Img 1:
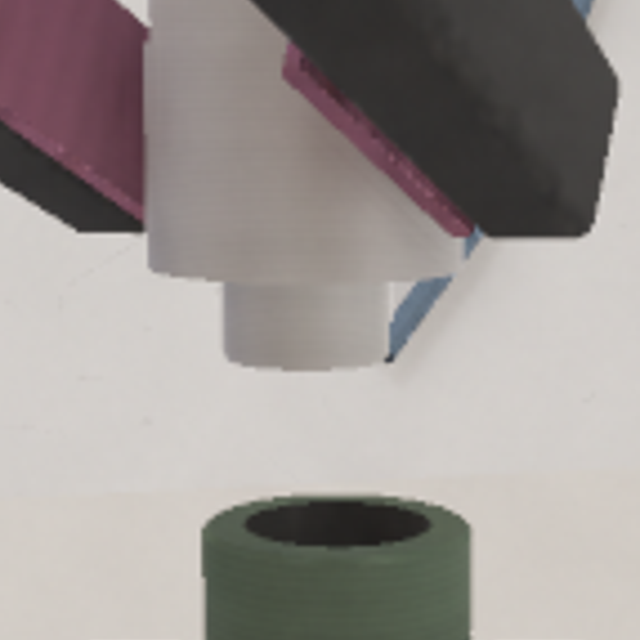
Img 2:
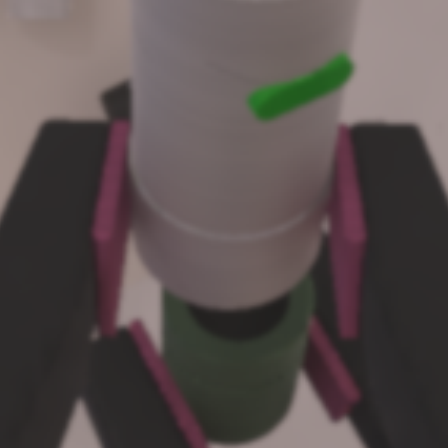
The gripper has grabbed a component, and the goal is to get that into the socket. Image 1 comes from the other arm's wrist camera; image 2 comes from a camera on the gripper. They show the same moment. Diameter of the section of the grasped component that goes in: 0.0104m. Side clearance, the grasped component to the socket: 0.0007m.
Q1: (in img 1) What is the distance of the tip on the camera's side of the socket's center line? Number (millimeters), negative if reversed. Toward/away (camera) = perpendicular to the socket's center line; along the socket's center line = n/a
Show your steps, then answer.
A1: Img 1: tip at (306, 357), socket at (337, 523)
Img 2: tip at (224, 249), socket at (237, 292)
Let g be the gap along the axis, d the offset away from img 1's camera, and s the offset to the right in img 1
s ≈ -2.0 mm
In img 1 it looks 10.3 mm out along the axis: 0.97 g + 0.24 d = 10.3
In img 2 it looks 4.2 mm out along the axis: 0.47 g + 0.71 d + 0.52 s = 4.2
Solving: g = 10.5 mm, d = 0.4 mm
Answer: -0.4

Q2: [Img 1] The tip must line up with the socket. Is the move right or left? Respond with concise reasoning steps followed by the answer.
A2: Tip at (306, 357), socket at (337, 523)
Gap along the axis ≈ 10.5 mm
Pushed straight in, it lands at (306, 521)
Its miss has a component of 31.1 px left
Scale that way ≈ 15.78 px/mm
Offset = 31.1 / 15.78 = 2.0 mm
Answer: Right
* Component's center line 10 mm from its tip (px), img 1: (305, 195)
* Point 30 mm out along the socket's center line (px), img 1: (338, 34)
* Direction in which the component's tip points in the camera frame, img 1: [-0.01, 0.97, 0.23]
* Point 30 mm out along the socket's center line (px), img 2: (253, 141)
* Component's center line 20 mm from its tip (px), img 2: (233, 143)
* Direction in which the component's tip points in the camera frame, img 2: [-0.05, 0.62, 0.78]
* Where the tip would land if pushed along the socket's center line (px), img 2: (220, 296)

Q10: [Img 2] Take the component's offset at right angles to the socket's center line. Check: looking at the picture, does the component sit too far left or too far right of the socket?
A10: Too far left

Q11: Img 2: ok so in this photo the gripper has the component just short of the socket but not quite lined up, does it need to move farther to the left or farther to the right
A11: farther to the right
